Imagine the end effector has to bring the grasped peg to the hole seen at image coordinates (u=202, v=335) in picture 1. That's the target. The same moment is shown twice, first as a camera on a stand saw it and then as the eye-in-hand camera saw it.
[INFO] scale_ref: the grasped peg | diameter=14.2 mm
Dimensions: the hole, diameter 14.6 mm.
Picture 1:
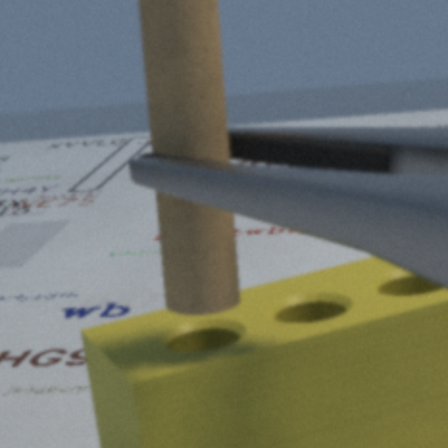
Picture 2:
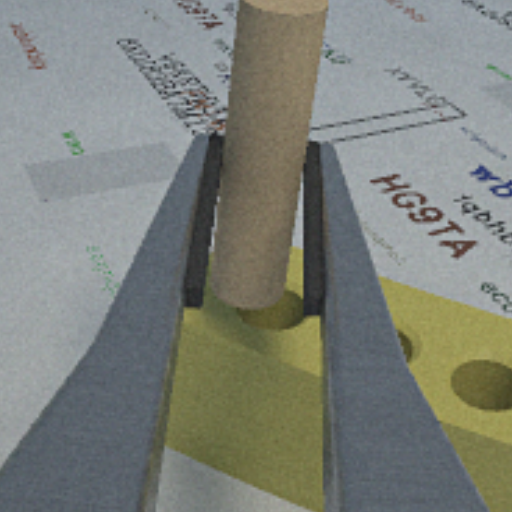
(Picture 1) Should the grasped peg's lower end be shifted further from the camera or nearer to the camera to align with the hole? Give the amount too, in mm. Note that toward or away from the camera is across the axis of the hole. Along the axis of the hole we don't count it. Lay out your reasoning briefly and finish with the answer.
Picture 1: lower end at x=203, y=302, hole at x=202, y=335
Picture 2: lower end at x=247, y=284, hole at x=272, y=302
Let g be the gap along the axis, d the offset away from picture 1's camera, and s the offset to the right in picture 1
s ≈ 1.0 mm
In picture 1 it looks 6.0 mm out along the axis: 0.94 g + 0.35 d = 6.0
In picture 2 it looks -5.0 mm across the axis (right is positive): 0.68 d + 0.74 s = -5.0
Solving: g = 9.5 mm, d = -8.4 mm
Answer: further, 8.4 mm
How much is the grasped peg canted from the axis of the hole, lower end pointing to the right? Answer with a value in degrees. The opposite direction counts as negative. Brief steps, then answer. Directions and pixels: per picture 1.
Lower end at x=203, y=302
50 mm back along its center line: x=181, y=39
If it were straight, that would be at x=165, y=41
The difference has a component of 16.0 px to the right
At about 5.57 px/mm, that's 16.0 / 5.57 = 2.9 mm
Its top leans asin(2.9 / 50) = 3° that way, so its lower end points to the left
Answer: -3
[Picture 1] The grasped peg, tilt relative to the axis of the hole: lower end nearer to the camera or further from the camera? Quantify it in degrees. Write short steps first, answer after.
Lower end at x=203, y=302
50 mm back along its center line: x=181, y=39
If it were straight, that would be at x=165, y=41
The difference has a component of 0.4 px further from the camera
At about 0.89 px/mm, that's 0.4 / 0.89 = 0.4 mm
Its top leans asin(0.4 / 50) = 0° that way
Answer: 0°
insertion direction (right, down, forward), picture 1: [0.14, 0.95, 0.28]
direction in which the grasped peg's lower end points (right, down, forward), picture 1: [0.08, 0.96, 0.27]
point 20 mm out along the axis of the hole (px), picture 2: x=279, y=221
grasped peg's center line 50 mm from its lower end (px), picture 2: x=277, y=46
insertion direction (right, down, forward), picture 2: [-0.09, 0.91, 0.42]
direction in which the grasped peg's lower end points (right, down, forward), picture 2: [-0.13, 0.89, 0.44]
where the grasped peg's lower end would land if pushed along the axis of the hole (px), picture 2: x=245, y=322
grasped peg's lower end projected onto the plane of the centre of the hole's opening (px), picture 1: x=209, y=349
